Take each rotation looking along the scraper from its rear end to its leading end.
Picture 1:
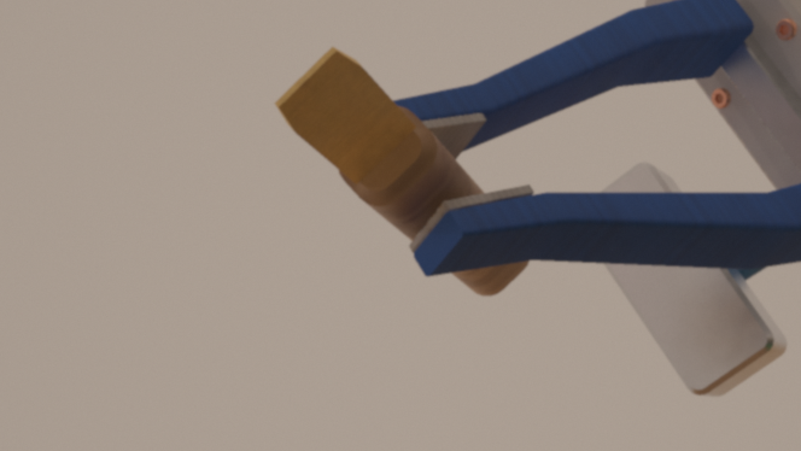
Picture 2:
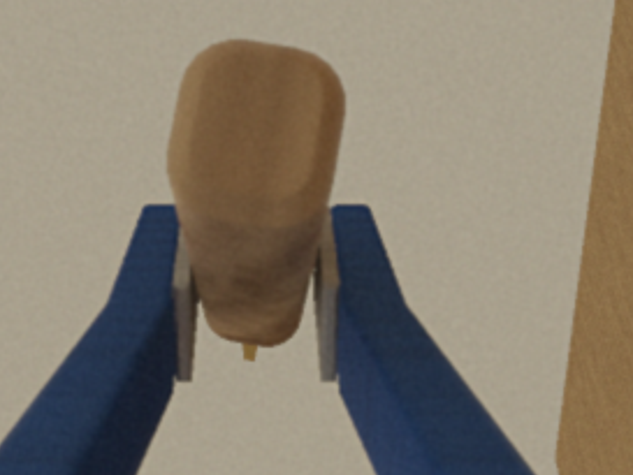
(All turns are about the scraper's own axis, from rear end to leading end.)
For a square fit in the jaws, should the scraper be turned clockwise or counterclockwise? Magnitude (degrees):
counterclockwise, 10°
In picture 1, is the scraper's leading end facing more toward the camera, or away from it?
toward
